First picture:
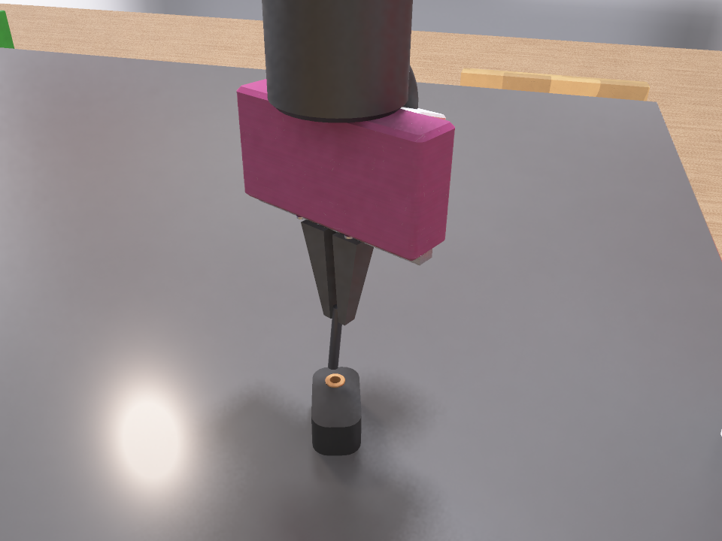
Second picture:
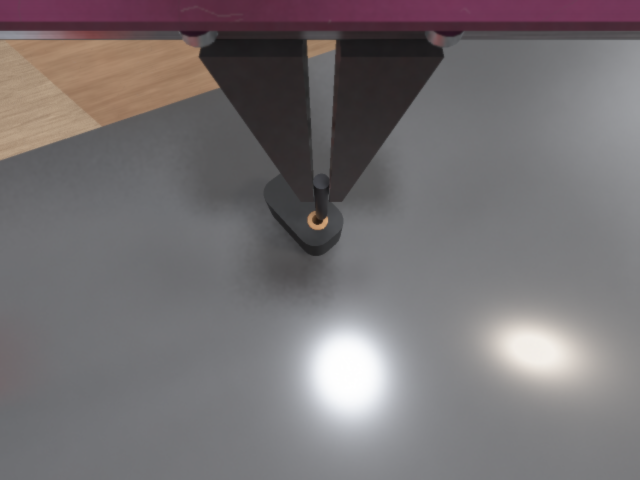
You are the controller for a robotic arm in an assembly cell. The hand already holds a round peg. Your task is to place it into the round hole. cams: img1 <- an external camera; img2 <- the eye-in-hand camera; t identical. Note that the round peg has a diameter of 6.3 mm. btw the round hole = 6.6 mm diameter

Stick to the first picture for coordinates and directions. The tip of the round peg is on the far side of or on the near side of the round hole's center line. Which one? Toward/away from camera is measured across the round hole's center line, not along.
Far side

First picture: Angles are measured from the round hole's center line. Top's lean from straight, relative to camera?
5° away from the camera.

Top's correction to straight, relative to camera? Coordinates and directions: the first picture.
5° toward the camera.
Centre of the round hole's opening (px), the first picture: (335,379)
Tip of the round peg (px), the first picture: (332,366)
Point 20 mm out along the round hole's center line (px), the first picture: (335,353)
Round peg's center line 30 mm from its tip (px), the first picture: (336,323)
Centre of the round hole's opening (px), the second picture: (317,219)
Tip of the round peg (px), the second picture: (321,214)
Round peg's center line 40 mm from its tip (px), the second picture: (321,182)
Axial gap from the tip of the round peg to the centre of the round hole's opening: 8.4 mm
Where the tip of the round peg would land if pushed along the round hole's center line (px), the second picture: (321,220)
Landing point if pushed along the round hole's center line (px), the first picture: (333,377)

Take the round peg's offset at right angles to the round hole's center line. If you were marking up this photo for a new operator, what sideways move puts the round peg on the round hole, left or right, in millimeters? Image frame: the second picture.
Left, 2.2 mm

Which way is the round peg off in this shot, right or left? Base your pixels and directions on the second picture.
It's off to the right.
